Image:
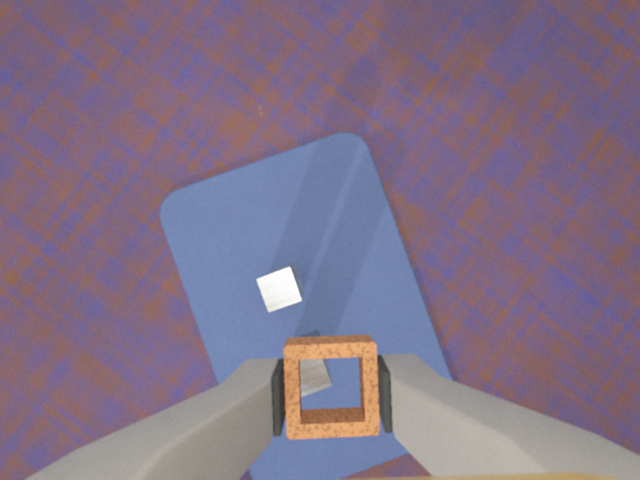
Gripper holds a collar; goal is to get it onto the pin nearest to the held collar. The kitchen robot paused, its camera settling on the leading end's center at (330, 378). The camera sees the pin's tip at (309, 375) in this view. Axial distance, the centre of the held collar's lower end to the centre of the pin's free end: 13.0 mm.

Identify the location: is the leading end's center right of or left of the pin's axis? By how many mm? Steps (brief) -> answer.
Leading end at (330, 378), pin at (309, 375)
Gap along the axis ≈ 13.0 mm
Pushed straight on, it lands at (328, 365)
Its miss has a component of 19.2 px right
Scale that way ≈ 3.3 px/mm
Offset = 19.2 / 3.3 = 5.8 mm
So: 5.8 mm right
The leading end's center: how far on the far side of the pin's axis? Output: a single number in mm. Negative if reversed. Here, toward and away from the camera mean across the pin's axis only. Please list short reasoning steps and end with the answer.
Leading end at (330, 378), pin at (309, 375)
Gap along the axis ≈ 13.0 mm
Pushed straight on, it lands at (328, 365)
Its miss has a component of 8.1 px towards the camera
Scale that way ≈ 3.31 px/mm
Offset = 8.1 / 3.31 = 2.4 mm
So: -2.4
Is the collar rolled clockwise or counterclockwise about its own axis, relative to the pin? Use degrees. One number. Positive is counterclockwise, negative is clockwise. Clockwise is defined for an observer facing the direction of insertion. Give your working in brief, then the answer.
Across its leading end, its midline runs from (287, 380) to (372, 376)
Matched to the pin, that would run from (289, 393) to (370, 363)
So it's rolled about 18° clockwise
So: -18
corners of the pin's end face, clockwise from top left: (287, 364), (320, 352), (331, 385), (299, 397)
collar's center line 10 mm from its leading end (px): (331, 390)
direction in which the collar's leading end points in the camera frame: [-0.02, 0.02, 1.00]
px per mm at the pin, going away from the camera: 3.3
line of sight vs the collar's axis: 17°
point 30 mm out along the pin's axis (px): (309, 411)
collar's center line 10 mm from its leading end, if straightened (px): (331, 390)
